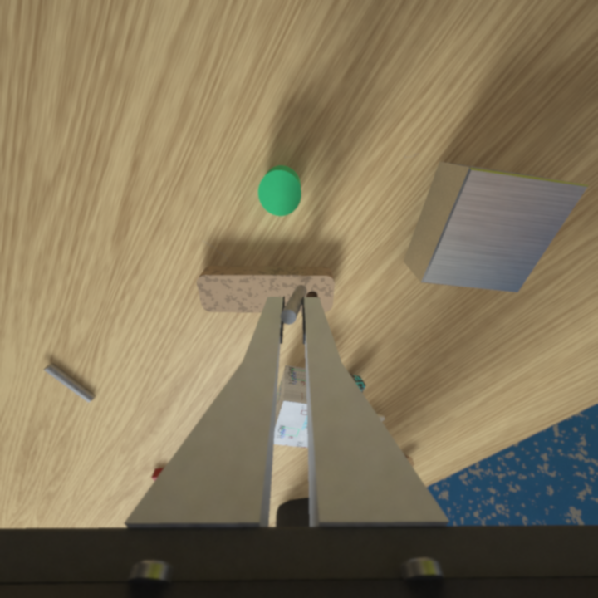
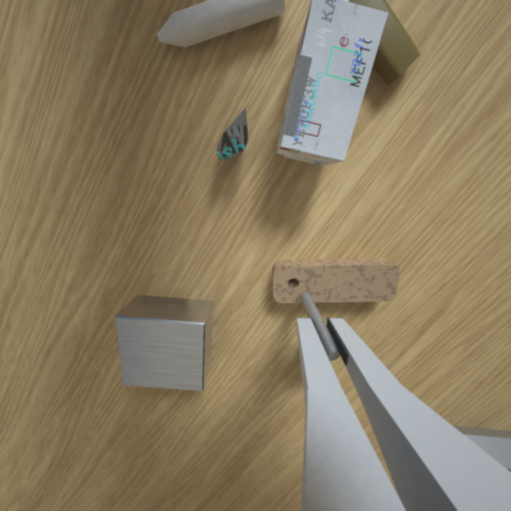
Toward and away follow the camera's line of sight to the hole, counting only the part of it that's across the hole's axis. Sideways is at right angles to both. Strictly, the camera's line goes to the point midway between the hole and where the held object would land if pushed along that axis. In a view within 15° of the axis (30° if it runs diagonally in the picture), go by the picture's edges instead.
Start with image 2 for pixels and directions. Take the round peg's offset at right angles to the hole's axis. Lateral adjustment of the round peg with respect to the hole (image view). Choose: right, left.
Left
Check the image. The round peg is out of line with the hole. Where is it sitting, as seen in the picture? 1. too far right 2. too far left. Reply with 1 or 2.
1
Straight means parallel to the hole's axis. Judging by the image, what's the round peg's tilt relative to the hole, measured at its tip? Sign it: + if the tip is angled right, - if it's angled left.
-3°
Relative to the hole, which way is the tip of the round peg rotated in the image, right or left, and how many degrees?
Left, 3 degrees
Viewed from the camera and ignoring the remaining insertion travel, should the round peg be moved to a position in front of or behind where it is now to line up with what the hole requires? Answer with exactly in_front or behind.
in_front
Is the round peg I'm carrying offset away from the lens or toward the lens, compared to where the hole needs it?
It's offset away from the lens.
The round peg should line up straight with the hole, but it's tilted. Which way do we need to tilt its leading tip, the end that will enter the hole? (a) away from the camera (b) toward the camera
a
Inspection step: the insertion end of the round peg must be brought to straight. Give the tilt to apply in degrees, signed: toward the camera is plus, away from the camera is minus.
-17°
